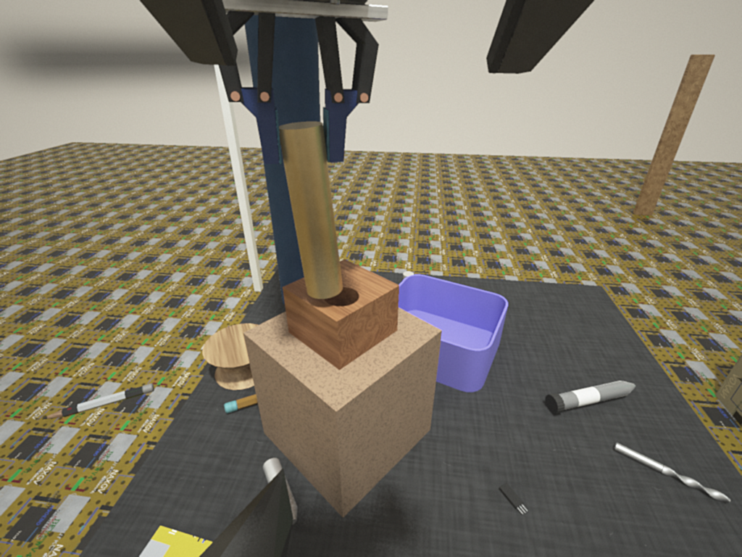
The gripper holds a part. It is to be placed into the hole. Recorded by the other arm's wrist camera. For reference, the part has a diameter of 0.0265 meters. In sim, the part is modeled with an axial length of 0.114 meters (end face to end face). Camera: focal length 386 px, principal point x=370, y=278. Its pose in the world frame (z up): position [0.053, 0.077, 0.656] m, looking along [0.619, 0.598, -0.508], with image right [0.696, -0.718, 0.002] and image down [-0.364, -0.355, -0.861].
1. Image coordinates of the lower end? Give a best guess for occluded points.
x=324, y=288
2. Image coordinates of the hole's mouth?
x=341, y=296
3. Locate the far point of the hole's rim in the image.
x=340, y=287
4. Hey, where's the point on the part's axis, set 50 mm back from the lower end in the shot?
x=315, y=226
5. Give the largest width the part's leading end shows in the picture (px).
36 px
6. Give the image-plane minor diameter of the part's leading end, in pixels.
18 px
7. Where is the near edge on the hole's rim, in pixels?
x=342, y=306
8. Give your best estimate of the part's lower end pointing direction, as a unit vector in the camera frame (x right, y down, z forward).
[0.07, 0.86, 0.51]
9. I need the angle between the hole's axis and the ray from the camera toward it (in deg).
57°
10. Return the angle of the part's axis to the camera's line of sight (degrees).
59°
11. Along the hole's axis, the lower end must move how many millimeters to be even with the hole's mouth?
9.7 mm
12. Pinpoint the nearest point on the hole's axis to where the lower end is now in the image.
x=341, y=285
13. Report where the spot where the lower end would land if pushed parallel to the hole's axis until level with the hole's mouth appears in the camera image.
x=325, y=299
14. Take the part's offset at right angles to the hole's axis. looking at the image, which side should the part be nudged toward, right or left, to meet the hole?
right
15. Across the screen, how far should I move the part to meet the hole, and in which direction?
12.1 mm to the right
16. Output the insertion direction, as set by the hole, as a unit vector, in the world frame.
[0.00, 0.00, -1.00]
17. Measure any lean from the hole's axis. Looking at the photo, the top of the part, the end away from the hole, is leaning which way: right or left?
left
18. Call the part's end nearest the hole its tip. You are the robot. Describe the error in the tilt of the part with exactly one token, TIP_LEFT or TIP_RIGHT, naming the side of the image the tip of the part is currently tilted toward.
TIP_RIGHT
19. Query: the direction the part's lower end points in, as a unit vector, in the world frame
[0.05, -0.05, -1.00]
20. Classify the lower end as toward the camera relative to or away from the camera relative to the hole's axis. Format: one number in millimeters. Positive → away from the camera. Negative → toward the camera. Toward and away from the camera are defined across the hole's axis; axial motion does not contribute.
-3.4
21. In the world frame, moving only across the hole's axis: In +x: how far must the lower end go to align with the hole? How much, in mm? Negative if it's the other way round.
11.5
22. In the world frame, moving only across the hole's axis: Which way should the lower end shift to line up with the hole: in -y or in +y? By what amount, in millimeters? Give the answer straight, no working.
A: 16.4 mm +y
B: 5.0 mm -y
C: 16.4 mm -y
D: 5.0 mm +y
B
